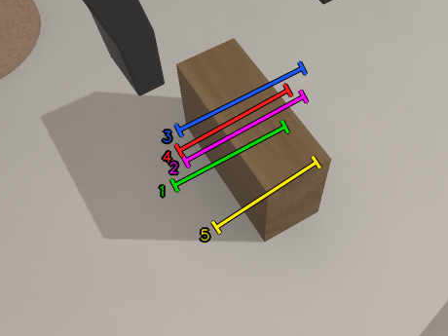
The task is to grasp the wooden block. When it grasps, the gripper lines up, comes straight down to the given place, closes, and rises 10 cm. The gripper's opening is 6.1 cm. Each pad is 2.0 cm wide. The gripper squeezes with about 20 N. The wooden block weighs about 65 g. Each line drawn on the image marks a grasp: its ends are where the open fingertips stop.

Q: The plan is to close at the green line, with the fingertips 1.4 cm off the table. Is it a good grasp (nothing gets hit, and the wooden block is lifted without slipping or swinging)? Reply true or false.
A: true
